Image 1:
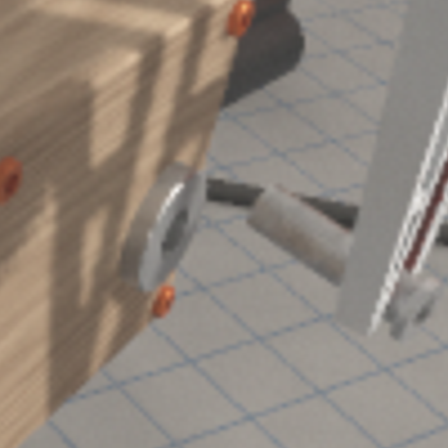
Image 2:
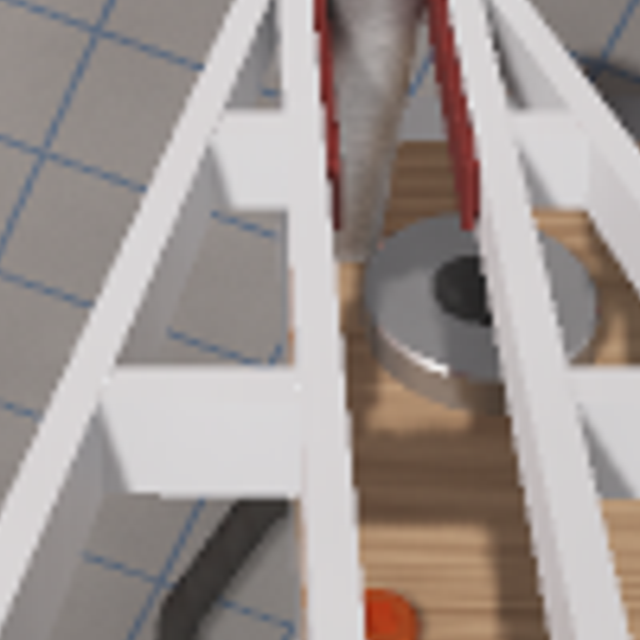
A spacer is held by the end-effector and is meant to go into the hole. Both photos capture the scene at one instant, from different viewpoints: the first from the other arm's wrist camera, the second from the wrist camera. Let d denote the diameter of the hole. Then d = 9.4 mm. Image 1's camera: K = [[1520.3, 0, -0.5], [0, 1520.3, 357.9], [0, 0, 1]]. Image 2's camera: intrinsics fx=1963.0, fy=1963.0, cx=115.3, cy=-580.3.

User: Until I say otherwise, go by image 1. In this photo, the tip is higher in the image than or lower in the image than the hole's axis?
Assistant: Higher

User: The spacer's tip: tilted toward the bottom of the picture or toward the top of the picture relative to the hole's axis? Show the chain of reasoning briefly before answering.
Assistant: Tip at (263, 205)
30 mm back along its center line: (406, 302)
If it were straight, that would be at (424, 278)
The difference has a component of 29.5 px toward the bottom of the picture
At about 6.13 px/mm, that's 29.5 / 6.13 = 4.8 mm
Its tail end leans asin(4.8 / 30) = 9° that way, so its tip points toward the top of the picture
=> Up

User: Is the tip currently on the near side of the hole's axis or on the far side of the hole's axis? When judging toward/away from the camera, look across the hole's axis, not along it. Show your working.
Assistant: Image 1: tip at (263, 205), hole at (174, 232)
Image 2: tip at (332, 233), hole at (480, 289)
Let g be the gap along the axis, d the offset away from image 1's camera, and s the offset downward in image 1
s ≈ -10.5 mm
In image 1 it looks 11.8 mm out along the axis: 0.96 g + 0.29 d + 0.01 s = 11.8
In image 2 it looks -13.8 mm across the axis (right is positive): -0.91 d + 0.41 s = -13.8
Solving: g = 9.2 mm, d = 10.4 mm
=> Far side

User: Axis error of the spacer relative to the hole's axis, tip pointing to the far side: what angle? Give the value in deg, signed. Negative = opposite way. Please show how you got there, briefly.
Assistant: If it were straight, the spacer would be seen about 76° from end-on
It's seen about 70° from end-on
Its tail end leans 76 - 70 = 6° to the near side, so its tip points to the far side
=> +6
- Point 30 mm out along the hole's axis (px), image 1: (335, 308)
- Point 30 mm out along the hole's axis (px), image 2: (485, 22)
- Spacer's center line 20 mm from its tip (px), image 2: (366, 43)
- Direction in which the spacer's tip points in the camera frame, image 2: [-0.13, 0.97, 0.22]
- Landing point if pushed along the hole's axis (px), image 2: (333, 313)
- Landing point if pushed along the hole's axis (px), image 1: (216, 184)
